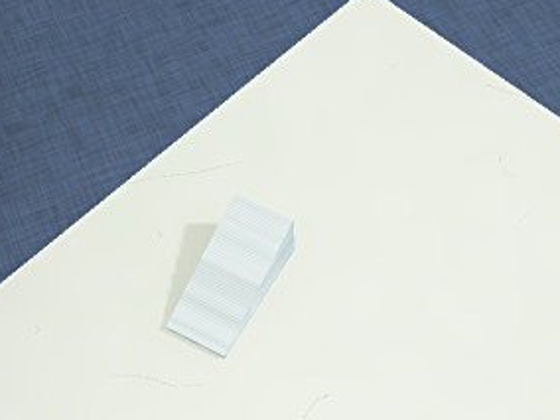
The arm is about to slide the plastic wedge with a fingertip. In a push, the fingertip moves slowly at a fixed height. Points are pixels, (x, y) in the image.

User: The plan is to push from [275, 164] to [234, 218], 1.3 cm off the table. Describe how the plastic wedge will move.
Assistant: It slides, and turns counterclockwise by about 10° (seen from above).
